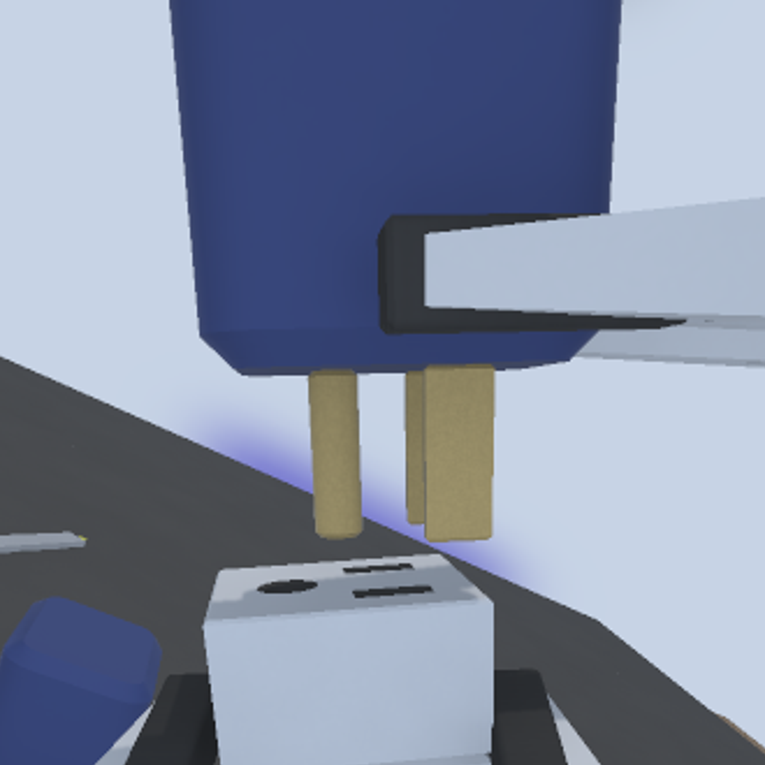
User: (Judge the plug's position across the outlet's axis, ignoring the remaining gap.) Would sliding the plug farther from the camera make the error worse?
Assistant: No
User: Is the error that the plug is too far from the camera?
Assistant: No
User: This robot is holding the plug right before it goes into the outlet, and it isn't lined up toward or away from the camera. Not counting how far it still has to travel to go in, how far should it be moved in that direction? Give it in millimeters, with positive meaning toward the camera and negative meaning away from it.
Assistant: -6.6 mm
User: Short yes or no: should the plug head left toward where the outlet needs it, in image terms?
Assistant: Yes
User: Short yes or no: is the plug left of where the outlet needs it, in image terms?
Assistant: No
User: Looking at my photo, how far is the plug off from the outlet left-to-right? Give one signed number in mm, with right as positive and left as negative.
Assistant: +6.4 mm
